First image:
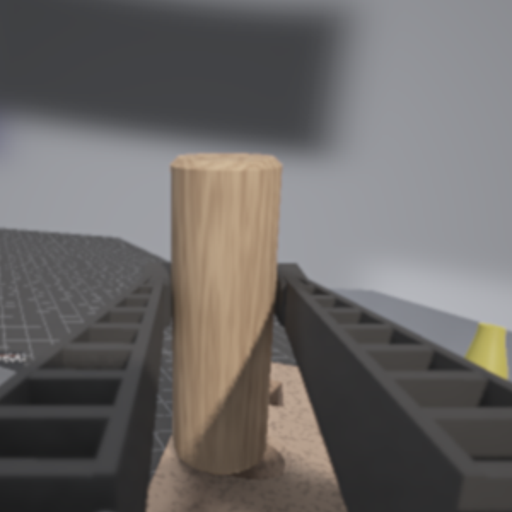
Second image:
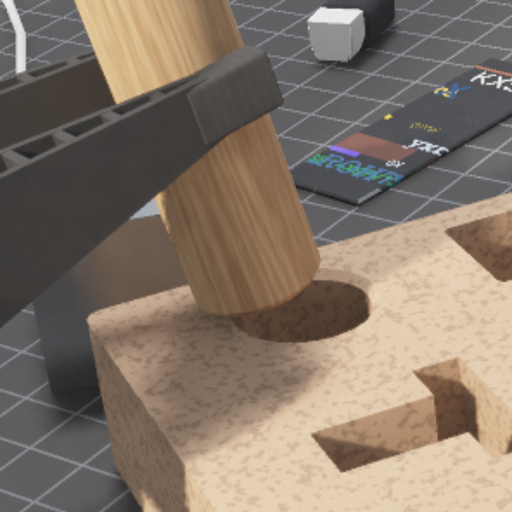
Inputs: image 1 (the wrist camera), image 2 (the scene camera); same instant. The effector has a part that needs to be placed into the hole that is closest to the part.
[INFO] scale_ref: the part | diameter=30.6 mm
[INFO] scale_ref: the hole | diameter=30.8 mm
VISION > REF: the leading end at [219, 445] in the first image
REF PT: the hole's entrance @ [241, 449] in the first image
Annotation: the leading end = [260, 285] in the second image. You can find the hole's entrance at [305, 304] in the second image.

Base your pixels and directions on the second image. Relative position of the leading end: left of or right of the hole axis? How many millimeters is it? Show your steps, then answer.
Leading end at [260, 285], hole at [305, 304]
Gap along the axis ≈ 4.1 mm
Pushed straight in, it lands at [262, 300]
Its miss has a component of 41.8 px left
Scale that way ≈ 4.32 px/mm
Offset = 41.8 / 4.32 = 9.7 mm
So: Left, 9.7 mm
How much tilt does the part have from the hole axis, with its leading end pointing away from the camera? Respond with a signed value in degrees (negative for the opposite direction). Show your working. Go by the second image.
If it were straight, the part would be seen about 62° from end-on
It's seen about 64° from end-on
Its tail end leans 64 - 62 = 2° away from the camera, so its leading end points toward the camera
So: -2
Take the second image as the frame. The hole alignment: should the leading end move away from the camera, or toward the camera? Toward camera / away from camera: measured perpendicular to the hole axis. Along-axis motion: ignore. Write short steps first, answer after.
The second image: leading end at [260, 285], hole at [305, 304]
The first image: leading end at [219, 445], hole at [241, 449]
Let g be the gap along the axis, d the offset away from the second image's camera, and s the offset to the right in the second image
s ≈ -9.7 mm
In the second image it looks 5.7 mm out along the axis: 0.88 g + 0.48 d + 0.01 s = 5.7
In the first image it looks -7.1 mm across the axis (right is positive): -0.96 d + 0.29 s = -7.1
Solving: g = 4.2 mm, d = 4.5 mm
So: Toward
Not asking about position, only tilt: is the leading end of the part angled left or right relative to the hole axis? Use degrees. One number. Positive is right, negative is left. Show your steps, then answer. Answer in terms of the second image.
Leading end at [260, 285]
50 mm back along its center line: [187, 93]
If it were straight, that would be at [232, 84]
The difference has a component of 46.0 px left
At about 4.58 px/mm, that's 46.0 / 4.58 = 10.0 mm
Its tail end leans asin(10.0 / 50) = 12° that way, so its leading end points right
So: +12
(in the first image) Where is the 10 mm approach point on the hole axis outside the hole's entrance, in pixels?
[244, 422]
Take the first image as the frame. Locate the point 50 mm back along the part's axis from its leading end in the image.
[222, 303]
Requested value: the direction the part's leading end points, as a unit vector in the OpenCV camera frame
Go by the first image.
[0.00, 0.96, 0.28]
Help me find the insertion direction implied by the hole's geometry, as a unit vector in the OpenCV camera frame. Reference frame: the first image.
[-0.12, 0.99, 0.11]
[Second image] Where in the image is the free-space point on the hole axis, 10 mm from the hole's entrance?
[300, 266]
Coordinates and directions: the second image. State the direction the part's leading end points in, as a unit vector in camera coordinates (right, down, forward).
[0.30, 0.81, 0.51]
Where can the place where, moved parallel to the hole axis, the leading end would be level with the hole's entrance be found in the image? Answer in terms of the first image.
[217, 457]
